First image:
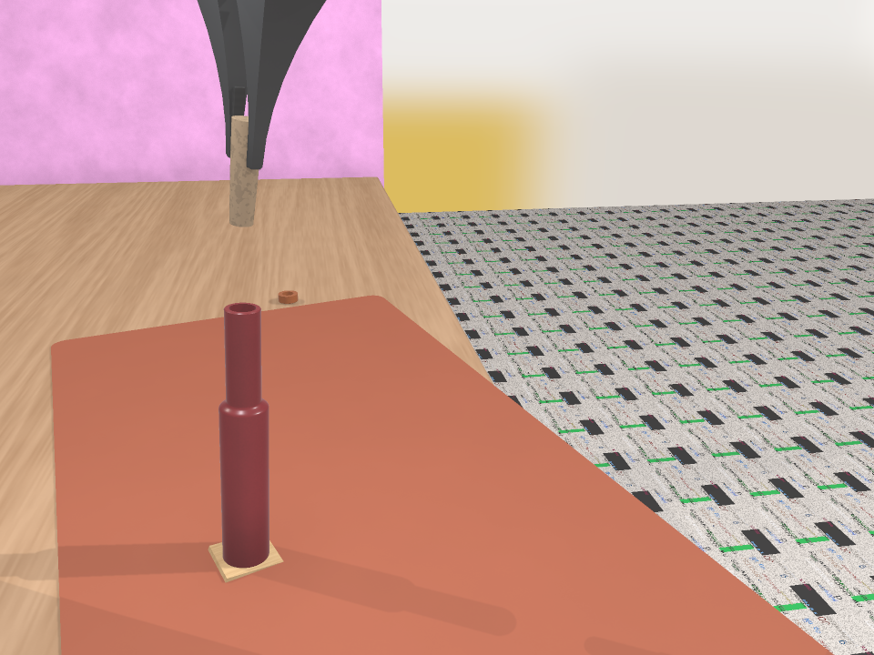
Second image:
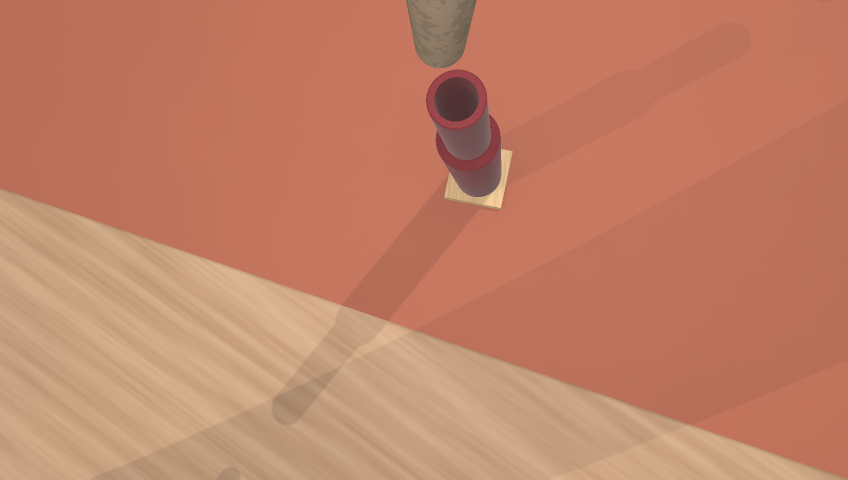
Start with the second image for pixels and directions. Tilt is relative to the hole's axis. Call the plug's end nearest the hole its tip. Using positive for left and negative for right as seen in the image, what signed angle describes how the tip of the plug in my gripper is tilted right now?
7°
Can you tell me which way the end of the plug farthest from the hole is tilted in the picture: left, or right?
Right
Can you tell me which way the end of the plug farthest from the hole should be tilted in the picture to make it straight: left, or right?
Left
